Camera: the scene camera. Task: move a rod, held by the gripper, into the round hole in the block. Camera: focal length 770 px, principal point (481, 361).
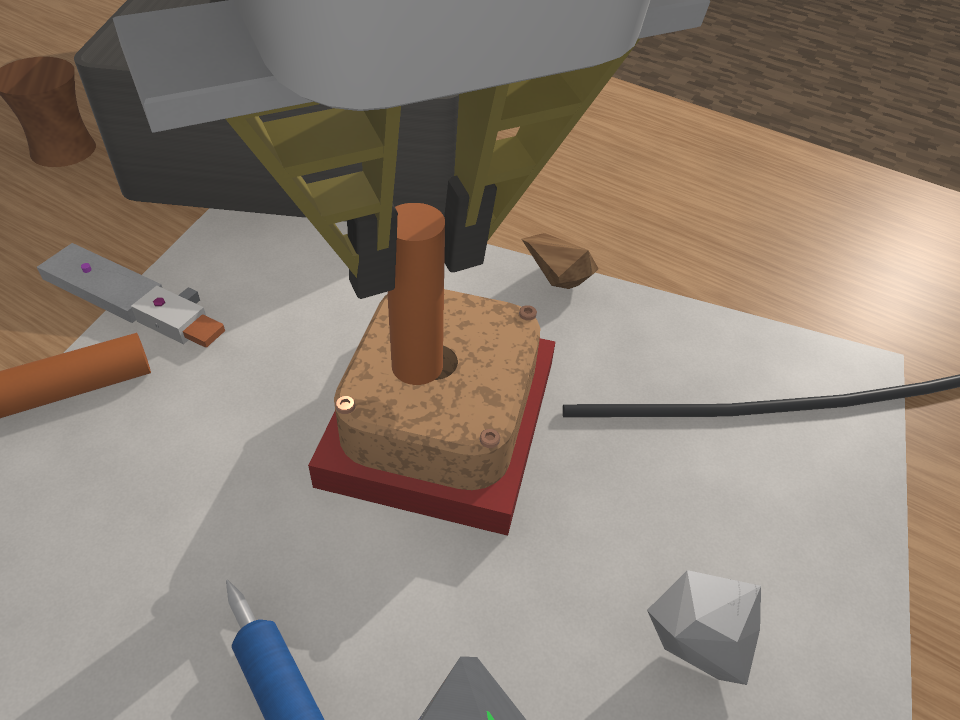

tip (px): (417, 365)
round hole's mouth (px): (433, 361)
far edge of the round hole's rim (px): (433, 343)
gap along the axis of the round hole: 9.2 mm
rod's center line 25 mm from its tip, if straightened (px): (415, 300)
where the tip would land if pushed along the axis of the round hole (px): (417, 386)
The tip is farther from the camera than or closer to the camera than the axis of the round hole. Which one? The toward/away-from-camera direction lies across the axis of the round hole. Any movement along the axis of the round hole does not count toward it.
closer
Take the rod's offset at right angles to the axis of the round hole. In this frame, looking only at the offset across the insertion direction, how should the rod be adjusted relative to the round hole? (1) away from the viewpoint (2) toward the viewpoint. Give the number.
1
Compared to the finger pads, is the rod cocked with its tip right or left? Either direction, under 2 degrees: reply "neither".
neither
